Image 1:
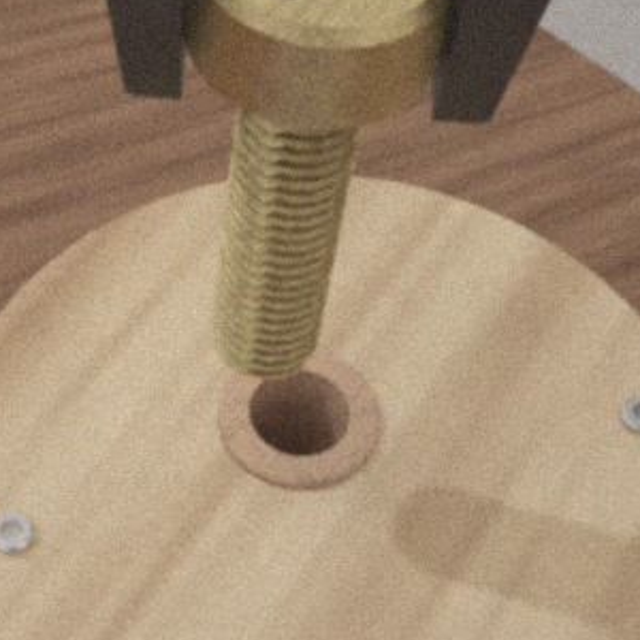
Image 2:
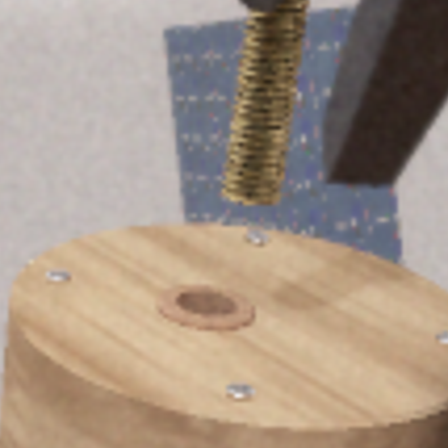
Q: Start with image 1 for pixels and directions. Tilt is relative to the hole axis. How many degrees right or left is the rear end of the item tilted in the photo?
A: 2° right.
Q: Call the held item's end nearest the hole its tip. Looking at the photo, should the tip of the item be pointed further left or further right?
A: It should be pointed further right.
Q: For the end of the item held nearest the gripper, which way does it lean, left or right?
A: right
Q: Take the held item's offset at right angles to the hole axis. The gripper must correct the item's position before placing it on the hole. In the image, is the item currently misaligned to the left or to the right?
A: To the left
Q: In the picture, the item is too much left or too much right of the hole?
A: Too much left
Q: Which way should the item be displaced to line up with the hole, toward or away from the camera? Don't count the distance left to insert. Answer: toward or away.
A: away
